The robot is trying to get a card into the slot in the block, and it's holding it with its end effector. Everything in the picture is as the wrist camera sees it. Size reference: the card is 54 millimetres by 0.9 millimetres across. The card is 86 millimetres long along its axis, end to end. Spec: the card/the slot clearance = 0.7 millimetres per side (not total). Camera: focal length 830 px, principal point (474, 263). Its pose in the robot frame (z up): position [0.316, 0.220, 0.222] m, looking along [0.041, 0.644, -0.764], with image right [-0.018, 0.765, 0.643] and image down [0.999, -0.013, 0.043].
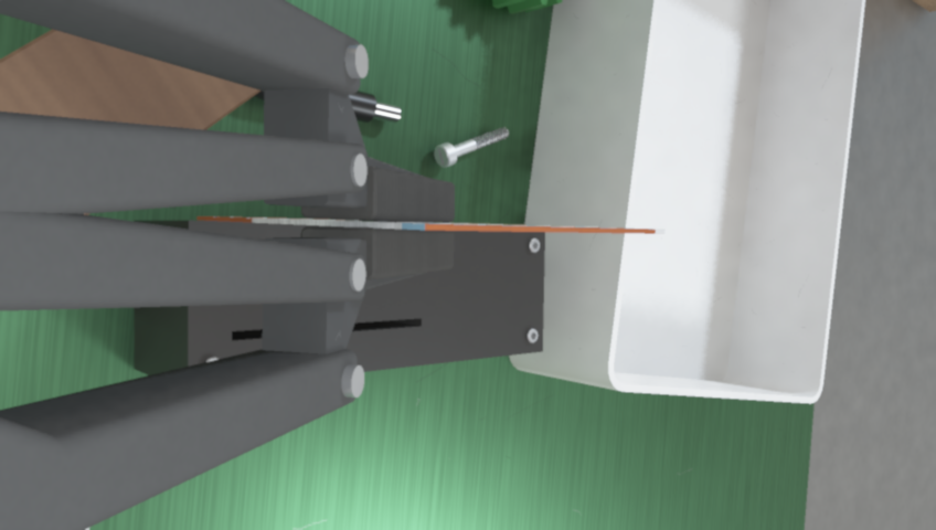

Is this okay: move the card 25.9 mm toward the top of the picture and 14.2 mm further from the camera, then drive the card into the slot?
No. That move goes the wrong way. Move the card 25.9 mm toward the bottom of the picture and 14.2 mm further from the camera. Then push it straight in.

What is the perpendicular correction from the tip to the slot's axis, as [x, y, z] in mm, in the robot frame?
[27.4, 11.1, 0.0]

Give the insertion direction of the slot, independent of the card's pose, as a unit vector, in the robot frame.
[0.00, 0.00, -1.00]

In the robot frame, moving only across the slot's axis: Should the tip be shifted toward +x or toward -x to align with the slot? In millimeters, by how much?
27.4 mm +x

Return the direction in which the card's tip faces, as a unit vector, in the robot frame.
[-0.01, 0.01, -1.00]
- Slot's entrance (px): (334, 328)
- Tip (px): (306, 220)
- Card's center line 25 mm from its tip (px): (361, 222)
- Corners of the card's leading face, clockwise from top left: (203, 216), (395, 221), (395, 224), (202, 220)
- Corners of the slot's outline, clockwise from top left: (232, 331), (421, 318), (421, 326), (232, 340)
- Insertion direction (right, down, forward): [-0.64, -0.04, 0.76]

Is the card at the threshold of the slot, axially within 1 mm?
No
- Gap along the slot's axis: 5.2 mm
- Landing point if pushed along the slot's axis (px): (296, 220)
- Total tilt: 1°
